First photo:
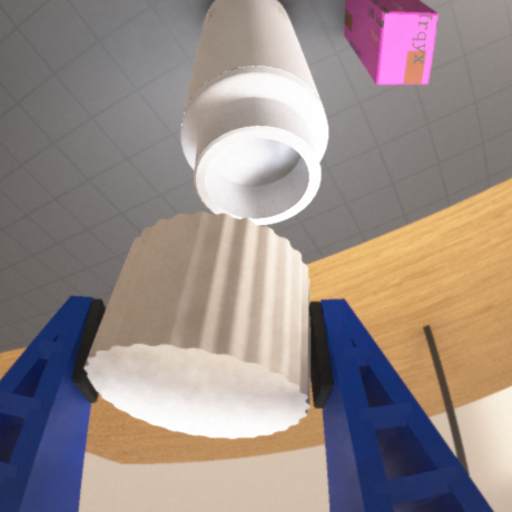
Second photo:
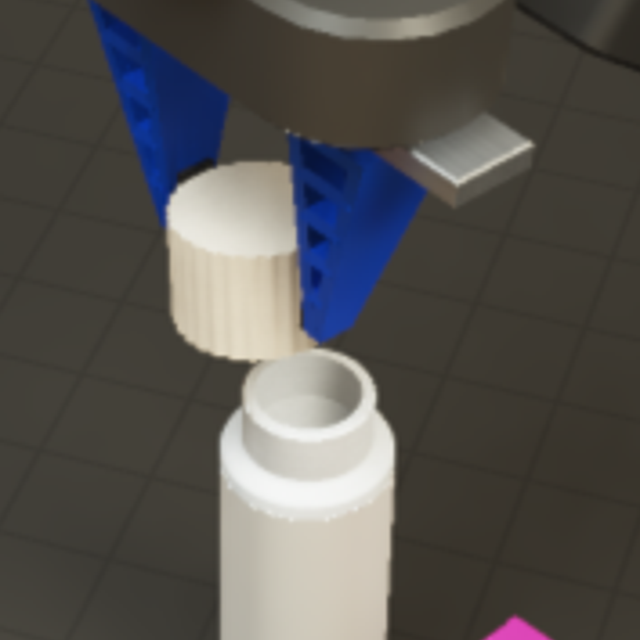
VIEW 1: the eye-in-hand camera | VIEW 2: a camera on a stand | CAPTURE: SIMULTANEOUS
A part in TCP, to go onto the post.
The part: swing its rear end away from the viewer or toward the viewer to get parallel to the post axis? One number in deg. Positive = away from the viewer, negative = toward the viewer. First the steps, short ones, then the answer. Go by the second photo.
If it were straight, the part would be seen about 48° from end-on
It's seen about 55° from end-on
Its rear end leans 55 - 48 = 7° away from the viewer, so its leading end points toward the viewer
Answer: -7

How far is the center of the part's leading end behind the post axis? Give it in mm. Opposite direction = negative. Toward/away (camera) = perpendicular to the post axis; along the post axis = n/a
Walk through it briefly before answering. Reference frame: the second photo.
The second photo: leading end at (257, 310), post at (308, 391)
The first photo: leading end at (216, 281), post at (257, 181)
Let g be the gap along the axis, d the offset away from the second photo's camera, and s the offset to the right in the second photo
s ≈ -10.2 mm
In the second photo it looks 15.7 mm out along the axis: 0.72 g + 0.69 d + 0.01 s = 15.7
In the first photo it looks 17.7 mm out along the axis: 0.64 g - 0.56 d - 0.52 s = 17.7
Solving: g = 20.6 mm, d = 1.4 mm
Answer: 1.4

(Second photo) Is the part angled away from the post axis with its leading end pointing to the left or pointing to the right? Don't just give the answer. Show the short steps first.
Leading end at (257, 310)
20 mm back along its center line: (255, 226)
If it were straight, that would be at (258, 233)
The difference has a component of 3.4 px to the left
At about 5.22 px/mm, that's 3.4 / 5.22 = 0.7 mm
Its rear end leans asin(0.7 / 20) = 2° that way, so its leading end points to the right
Answer: Right

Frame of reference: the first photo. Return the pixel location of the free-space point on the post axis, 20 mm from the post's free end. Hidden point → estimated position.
(262, 256)

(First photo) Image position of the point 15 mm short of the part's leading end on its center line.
(203, 351)

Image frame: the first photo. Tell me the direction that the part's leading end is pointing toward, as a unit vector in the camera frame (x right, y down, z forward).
[0.11, -0.57, 0.81]

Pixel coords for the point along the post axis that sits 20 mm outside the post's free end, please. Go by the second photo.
(310, 318)

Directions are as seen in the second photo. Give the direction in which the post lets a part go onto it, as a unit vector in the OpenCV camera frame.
[0.02, 0.74, 0.67]

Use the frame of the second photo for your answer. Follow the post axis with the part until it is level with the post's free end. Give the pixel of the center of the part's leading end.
(257, 385)

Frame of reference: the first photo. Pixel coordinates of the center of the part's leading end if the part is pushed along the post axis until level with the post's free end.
(219, 205)

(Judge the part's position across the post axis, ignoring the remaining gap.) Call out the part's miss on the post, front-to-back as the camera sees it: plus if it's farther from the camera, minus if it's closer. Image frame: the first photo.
+6.5 mm

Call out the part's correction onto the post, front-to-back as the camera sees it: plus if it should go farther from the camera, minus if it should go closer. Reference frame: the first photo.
-6.5 mm
